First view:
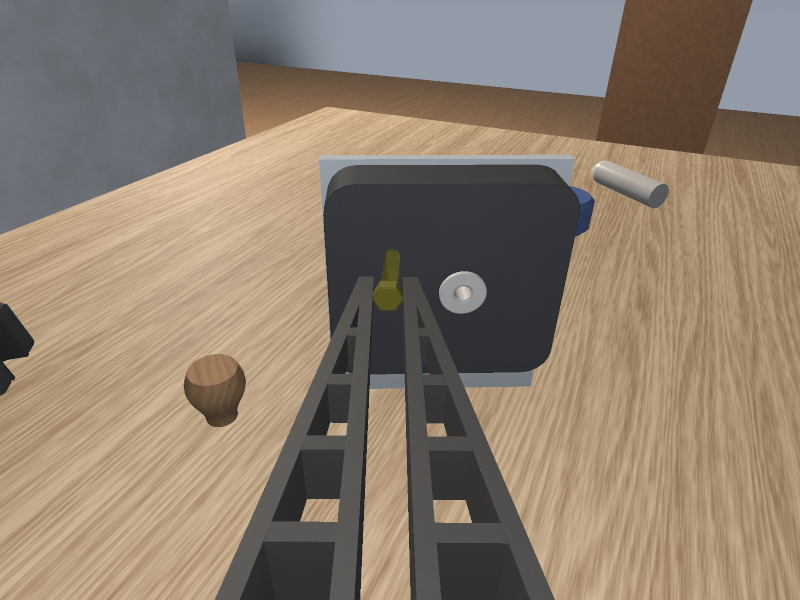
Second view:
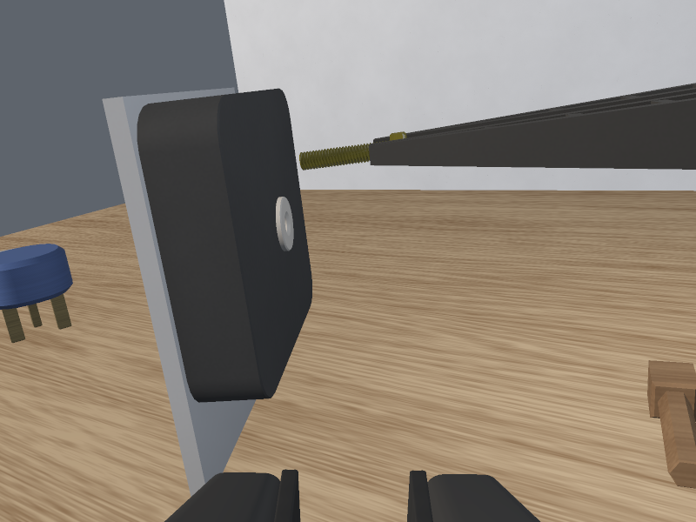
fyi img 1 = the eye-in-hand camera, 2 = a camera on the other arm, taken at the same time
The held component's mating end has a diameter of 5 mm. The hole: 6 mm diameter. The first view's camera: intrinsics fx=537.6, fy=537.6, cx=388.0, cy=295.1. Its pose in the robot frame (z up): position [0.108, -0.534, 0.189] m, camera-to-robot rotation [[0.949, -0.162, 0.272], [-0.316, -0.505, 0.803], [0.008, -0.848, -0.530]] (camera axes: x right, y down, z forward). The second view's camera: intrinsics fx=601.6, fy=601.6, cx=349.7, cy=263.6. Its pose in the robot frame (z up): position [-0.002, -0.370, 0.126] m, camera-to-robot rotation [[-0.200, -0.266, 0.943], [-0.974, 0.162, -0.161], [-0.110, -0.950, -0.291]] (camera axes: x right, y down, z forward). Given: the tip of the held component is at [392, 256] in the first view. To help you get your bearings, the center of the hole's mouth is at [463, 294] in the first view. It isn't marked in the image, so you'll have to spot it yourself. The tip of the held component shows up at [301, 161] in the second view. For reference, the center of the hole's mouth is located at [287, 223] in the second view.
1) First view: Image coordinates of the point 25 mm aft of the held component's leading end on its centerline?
[388, 293]
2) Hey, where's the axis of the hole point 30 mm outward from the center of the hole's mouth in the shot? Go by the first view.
[477, 343]
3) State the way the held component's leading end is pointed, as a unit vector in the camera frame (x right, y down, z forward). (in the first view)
[0.06, -0.49, 0.87]
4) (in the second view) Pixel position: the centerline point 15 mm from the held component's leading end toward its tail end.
[356, 154]
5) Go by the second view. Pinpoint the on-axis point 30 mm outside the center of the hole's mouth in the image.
[380, 215]
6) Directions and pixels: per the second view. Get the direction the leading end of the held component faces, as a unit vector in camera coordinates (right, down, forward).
[-0.97, 0.09, 0.21]
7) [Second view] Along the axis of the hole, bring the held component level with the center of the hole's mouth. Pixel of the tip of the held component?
[257, 165]
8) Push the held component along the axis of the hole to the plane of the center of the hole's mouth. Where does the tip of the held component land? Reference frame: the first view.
[391, 239]
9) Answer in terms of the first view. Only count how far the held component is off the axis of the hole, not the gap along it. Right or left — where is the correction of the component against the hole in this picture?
Right
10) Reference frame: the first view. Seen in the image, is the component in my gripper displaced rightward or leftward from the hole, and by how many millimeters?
Leftward, 21.4 mm
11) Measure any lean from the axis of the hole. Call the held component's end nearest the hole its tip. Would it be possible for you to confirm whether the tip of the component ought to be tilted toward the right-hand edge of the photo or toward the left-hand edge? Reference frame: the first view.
It ought to be tilted toward the left-hand edge.
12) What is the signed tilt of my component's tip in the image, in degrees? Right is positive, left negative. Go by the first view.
4°
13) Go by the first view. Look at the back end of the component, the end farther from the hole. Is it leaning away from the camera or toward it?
Toward it
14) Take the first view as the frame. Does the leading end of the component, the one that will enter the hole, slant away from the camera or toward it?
away
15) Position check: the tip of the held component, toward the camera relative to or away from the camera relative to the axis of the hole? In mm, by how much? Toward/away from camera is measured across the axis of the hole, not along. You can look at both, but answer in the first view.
Toward, 27.7 mm
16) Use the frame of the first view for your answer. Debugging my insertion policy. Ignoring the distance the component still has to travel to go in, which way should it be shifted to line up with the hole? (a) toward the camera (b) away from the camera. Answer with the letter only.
b
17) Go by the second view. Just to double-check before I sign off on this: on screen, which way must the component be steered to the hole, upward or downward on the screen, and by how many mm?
Downward, 17.6 mm
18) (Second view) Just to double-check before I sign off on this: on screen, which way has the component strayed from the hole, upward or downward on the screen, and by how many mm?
Upward, 17.6 mm
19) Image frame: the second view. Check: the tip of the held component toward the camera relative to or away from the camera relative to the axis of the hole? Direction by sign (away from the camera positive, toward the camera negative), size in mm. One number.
-30.3
